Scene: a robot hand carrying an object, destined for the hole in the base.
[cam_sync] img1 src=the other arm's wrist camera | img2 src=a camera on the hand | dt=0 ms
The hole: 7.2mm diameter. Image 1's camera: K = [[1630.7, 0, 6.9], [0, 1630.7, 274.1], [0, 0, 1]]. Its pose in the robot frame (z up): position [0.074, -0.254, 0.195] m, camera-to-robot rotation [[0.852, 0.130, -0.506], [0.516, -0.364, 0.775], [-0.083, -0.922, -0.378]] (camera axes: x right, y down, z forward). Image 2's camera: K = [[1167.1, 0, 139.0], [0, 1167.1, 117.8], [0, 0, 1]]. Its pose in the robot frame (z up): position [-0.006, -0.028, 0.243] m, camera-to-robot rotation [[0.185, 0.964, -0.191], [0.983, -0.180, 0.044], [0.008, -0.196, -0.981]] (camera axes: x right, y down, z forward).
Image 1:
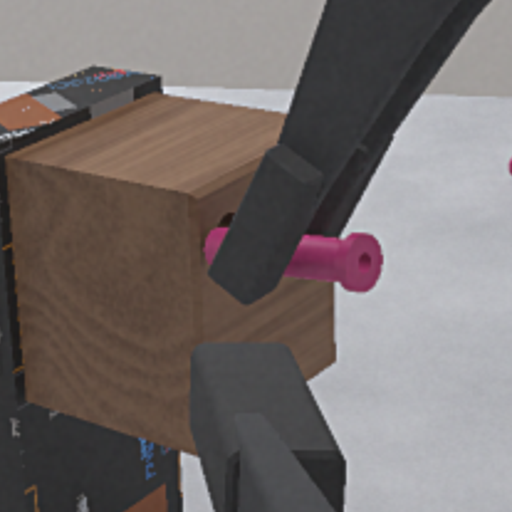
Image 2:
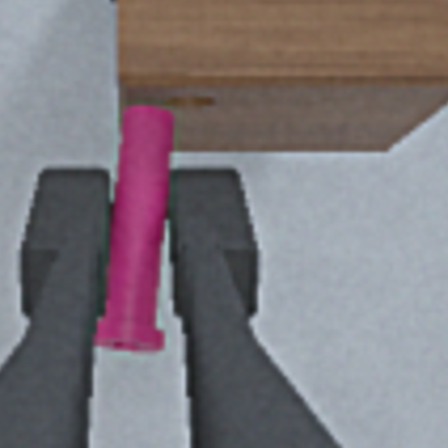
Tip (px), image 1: (218, 247)
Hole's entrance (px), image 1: (228, 232)
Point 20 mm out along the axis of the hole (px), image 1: (329, 254)
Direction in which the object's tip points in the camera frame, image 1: [-0.65, -0.09, 0.75]
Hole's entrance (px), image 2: (189, 101)
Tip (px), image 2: (149, 115)
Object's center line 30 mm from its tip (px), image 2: (125, 343)
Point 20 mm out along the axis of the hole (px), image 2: (190, 254)
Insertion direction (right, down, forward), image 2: [0.00, -0.98, 0.20]
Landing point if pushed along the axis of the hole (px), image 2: (149, 102)
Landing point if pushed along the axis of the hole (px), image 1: (210, 246)
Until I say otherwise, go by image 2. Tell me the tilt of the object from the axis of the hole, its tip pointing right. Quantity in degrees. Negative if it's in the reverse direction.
5
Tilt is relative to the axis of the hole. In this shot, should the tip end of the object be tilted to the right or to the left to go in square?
It should be tilted to the left.
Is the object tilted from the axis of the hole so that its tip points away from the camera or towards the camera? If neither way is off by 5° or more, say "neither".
Away
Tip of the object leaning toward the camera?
No
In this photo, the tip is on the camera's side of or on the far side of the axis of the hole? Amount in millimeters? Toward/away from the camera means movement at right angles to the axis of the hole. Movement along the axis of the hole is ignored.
Far side, 0.5 mm
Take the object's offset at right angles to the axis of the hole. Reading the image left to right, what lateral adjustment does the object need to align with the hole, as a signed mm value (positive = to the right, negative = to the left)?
+5.3 mm
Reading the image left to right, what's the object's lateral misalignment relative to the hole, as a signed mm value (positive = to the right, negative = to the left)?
-5.3 mm
